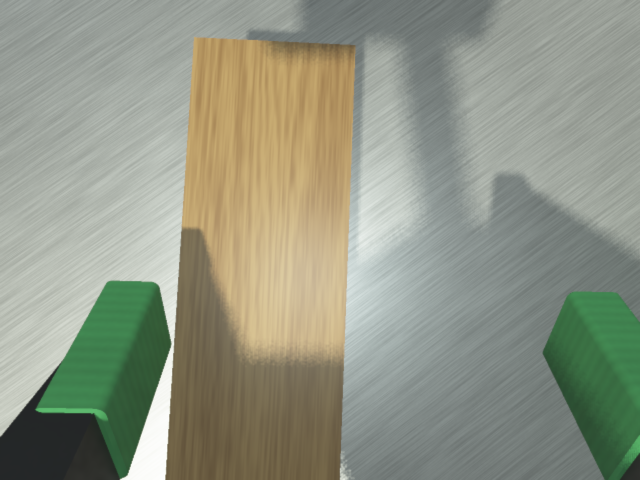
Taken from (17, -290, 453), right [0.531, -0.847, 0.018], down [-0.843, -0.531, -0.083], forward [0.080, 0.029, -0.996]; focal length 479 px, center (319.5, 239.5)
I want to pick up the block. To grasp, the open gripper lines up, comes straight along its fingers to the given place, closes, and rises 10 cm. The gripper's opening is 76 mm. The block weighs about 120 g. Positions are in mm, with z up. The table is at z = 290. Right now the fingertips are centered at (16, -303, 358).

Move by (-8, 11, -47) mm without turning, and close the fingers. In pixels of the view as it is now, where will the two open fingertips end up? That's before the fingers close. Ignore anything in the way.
(169, 305) and (428, 311)

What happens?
It's held firmly, and lifts cleanly.

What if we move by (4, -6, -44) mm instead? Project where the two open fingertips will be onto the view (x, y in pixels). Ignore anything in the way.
(237, 303) and (501, 309)

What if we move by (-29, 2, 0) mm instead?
(72, 436) and (469, 443)

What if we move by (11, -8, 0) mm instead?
(231, 289) and (614, 298)

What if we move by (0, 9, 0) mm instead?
(130, 291) and (516, 300)
